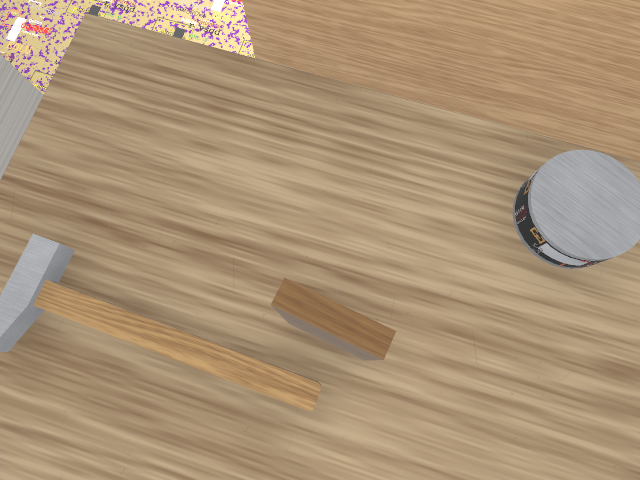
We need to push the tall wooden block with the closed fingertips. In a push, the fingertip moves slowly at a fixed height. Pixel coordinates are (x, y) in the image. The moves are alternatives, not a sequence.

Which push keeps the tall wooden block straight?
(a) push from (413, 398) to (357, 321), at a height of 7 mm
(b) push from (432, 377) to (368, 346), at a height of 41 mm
(b)
